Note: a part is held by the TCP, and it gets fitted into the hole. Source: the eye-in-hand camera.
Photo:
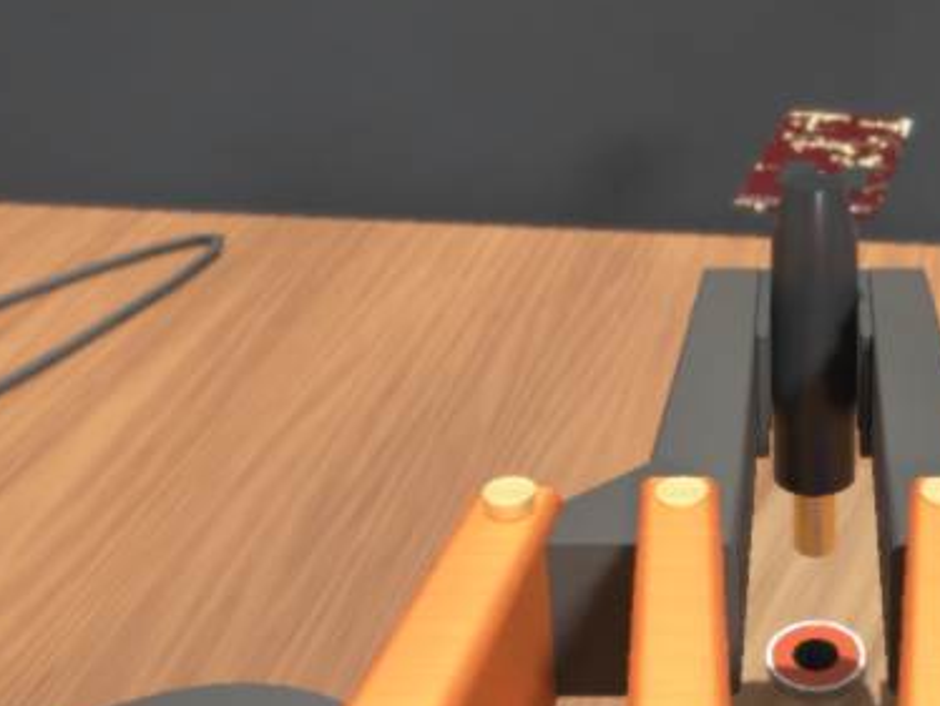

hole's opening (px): (815, 654)
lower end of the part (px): (814, 549)
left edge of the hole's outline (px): (792, 655)
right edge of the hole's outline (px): (839, 654)
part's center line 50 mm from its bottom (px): (814, 182)
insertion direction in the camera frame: [0.01, 0.91, 0.42]
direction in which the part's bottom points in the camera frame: [0.00, 0.94, 0.35]
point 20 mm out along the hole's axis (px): (814, 530)
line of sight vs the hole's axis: 48°
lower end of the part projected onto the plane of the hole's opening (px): (815, 636)
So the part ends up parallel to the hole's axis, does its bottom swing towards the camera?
no
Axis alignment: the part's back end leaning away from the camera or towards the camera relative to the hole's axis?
away
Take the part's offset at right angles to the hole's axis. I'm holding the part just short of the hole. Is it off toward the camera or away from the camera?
It's off away from the camera.
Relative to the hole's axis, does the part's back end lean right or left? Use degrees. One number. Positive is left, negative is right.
0
